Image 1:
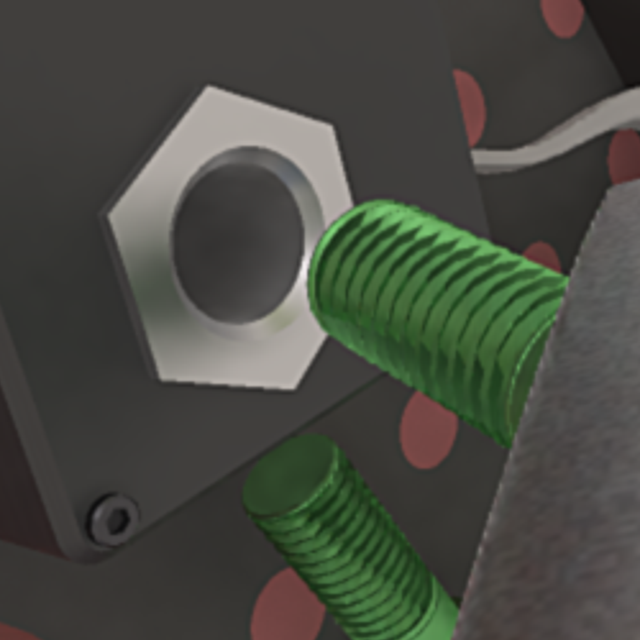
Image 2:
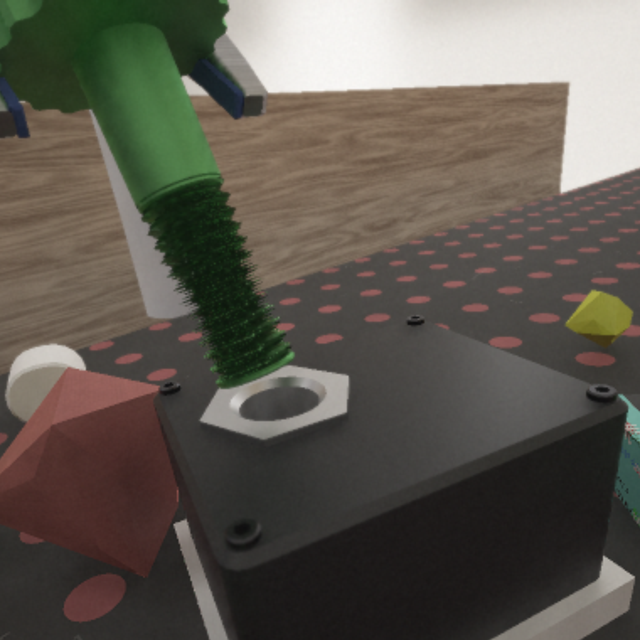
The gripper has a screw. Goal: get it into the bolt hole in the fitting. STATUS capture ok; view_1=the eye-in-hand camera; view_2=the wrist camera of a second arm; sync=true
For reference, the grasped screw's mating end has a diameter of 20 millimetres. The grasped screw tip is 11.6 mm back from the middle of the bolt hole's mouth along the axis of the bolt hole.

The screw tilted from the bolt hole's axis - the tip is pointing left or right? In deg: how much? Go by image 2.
13 deg right

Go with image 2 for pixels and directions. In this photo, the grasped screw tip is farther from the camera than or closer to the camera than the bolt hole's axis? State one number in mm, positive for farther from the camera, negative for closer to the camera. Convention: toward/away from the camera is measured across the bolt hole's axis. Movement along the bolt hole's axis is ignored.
-9.4

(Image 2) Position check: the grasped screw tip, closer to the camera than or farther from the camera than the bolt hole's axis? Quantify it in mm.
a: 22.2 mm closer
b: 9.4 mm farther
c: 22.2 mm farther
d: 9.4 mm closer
d

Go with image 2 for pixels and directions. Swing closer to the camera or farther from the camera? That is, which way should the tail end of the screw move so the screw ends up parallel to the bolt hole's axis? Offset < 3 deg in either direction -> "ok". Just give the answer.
closer

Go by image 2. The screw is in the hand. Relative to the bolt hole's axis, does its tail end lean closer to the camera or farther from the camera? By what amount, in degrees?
14 deg farther

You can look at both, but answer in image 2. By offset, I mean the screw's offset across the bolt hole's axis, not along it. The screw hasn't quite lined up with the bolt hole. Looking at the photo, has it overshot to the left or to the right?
It has overshot to the left.

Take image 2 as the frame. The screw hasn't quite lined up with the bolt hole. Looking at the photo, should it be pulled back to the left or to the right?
It should be pulled back to the right.
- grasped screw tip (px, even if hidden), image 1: (371, 269)
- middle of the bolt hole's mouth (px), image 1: (252, 243)
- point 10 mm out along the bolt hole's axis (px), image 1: (306, 245)
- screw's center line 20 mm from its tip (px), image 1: (460, 318)
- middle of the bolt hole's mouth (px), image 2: (278, 397)
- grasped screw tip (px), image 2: (257, 372)
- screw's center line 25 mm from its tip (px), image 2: (213, 270)
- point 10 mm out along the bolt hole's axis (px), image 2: (272, 361)
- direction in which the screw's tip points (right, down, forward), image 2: [0.37, 0.90, 0.21]
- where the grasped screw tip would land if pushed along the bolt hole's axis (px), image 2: (265, 416)
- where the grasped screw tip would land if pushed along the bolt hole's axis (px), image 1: (309, 266)

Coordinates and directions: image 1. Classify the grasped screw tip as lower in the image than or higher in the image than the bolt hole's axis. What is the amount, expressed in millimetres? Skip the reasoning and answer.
2.7 mm lower

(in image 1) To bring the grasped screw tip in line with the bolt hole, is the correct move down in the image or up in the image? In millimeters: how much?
2.7 mm up
